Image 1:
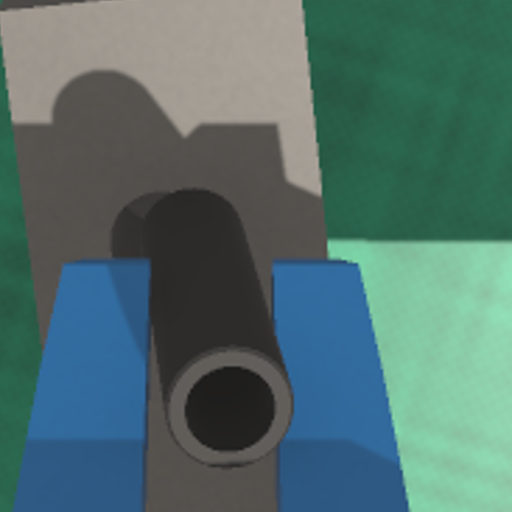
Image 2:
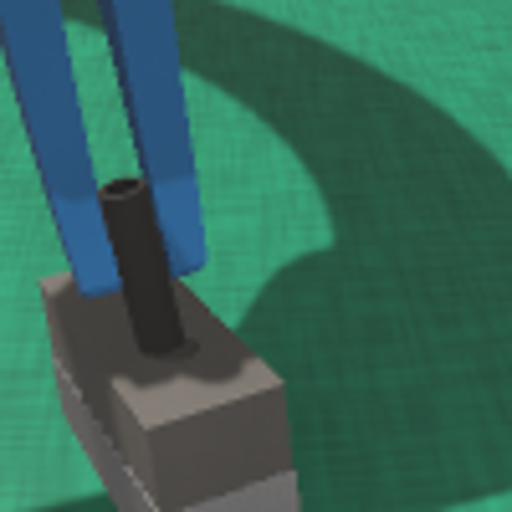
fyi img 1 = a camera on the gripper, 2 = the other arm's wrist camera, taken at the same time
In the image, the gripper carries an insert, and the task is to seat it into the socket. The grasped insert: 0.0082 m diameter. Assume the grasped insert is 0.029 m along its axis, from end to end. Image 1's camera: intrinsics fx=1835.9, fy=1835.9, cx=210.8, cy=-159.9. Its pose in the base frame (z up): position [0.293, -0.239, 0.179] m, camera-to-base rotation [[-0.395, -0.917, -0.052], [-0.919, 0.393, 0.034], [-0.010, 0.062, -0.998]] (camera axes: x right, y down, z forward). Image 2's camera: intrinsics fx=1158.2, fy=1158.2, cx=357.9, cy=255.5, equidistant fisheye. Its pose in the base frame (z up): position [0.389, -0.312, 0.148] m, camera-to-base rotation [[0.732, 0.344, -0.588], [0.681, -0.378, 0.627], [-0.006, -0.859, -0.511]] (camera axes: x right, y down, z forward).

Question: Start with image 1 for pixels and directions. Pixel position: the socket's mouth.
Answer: (162, 241)
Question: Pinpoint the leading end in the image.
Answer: (191, 238)
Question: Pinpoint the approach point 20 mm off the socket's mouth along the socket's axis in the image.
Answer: (154, 350)
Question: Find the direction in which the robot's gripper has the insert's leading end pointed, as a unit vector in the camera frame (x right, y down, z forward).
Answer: [-0.09, -0.16, 0.98]
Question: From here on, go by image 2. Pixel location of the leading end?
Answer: (161, 342)
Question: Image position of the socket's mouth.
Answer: (175, 349)
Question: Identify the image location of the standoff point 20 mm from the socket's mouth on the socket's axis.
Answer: (159, 242)
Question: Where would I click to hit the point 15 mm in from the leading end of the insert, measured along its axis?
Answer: (141, 264)
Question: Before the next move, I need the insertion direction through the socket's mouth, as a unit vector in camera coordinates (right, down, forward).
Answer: [0.05, 0.90, 0.44]
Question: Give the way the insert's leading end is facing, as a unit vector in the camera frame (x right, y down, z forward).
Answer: [0.14, 0.87, 0.47]
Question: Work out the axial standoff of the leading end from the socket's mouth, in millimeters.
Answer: 3
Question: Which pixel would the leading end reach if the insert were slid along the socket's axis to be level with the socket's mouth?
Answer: (163, 356)
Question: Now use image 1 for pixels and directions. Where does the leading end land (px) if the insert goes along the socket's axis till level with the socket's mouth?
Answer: (192, 226)
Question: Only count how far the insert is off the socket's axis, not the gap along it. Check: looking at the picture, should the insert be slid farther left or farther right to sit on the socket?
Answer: Farther left
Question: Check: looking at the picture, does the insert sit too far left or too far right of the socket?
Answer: Too far right
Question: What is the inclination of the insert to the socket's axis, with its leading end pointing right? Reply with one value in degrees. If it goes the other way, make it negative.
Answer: -5
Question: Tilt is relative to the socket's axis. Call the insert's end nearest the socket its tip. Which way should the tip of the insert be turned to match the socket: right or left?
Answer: Right
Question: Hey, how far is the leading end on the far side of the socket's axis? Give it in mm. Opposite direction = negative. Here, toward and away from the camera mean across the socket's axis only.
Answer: -1
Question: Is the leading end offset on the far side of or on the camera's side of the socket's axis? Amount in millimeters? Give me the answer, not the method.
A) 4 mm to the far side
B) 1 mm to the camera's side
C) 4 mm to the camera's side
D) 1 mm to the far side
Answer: B
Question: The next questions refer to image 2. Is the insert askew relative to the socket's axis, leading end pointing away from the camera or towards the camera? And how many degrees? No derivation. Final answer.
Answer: 1° away
